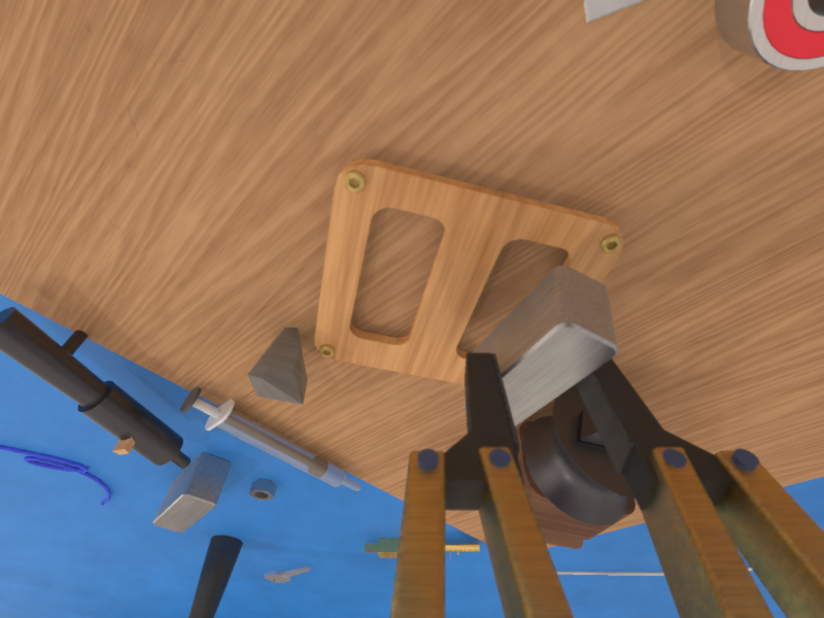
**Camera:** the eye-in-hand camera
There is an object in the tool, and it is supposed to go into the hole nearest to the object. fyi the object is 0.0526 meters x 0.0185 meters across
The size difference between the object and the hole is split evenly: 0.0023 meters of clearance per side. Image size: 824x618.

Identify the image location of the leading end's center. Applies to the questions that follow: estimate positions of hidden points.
(532, 325)

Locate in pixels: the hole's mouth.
(508, 310)

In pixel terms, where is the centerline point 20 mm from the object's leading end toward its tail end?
(531, 373)

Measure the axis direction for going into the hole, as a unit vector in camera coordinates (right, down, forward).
[0.04, -0.67, 0.74]

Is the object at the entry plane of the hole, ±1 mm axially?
no

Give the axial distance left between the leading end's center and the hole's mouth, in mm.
10.0 mm

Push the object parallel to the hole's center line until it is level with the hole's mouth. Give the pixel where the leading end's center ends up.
(527, 305)

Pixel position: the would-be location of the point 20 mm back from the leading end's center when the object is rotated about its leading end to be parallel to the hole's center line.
(542, 372)

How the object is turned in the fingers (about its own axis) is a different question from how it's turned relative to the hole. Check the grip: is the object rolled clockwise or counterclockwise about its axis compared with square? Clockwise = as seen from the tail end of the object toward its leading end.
clockwise

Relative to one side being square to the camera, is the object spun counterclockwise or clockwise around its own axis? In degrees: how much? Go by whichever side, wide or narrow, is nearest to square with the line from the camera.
clockwise, 35.2 degrees

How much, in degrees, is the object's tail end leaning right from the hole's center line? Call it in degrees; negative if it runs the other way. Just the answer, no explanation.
-9.2

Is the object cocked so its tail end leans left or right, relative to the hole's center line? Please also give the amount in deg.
left, 9.2 degrees

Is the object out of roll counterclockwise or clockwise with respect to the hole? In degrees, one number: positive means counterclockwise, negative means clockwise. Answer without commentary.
-11.3
